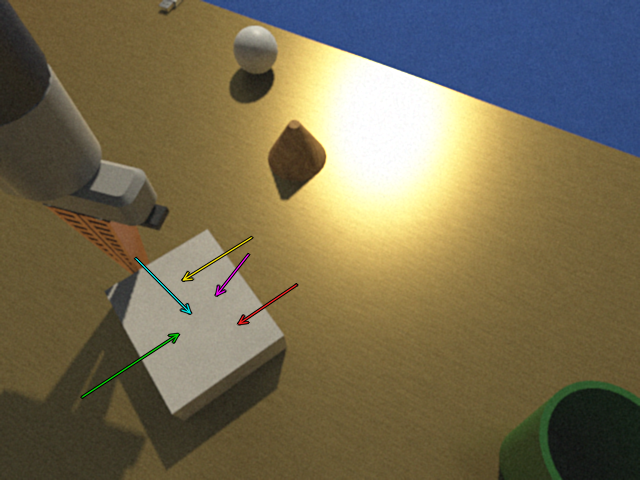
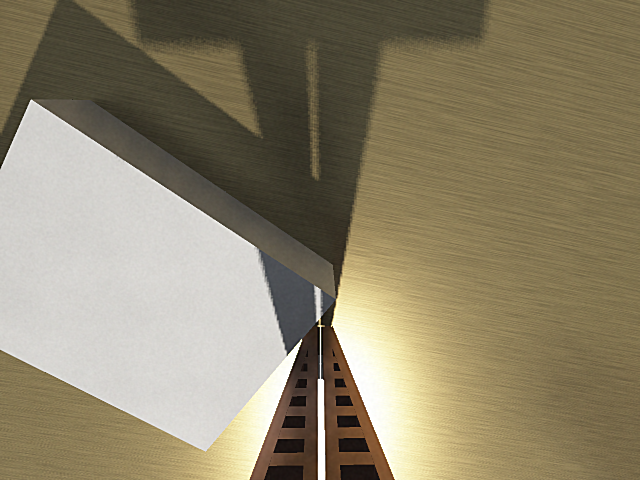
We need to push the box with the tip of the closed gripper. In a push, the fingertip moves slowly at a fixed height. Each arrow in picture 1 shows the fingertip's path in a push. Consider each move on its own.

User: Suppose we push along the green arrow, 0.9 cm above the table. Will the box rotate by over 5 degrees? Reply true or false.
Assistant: false

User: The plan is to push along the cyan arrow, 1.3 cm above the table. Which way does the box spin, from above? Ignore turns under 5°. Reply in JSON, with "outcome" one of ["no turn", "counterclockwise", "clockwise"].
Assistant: {"outcome": "no turn"}
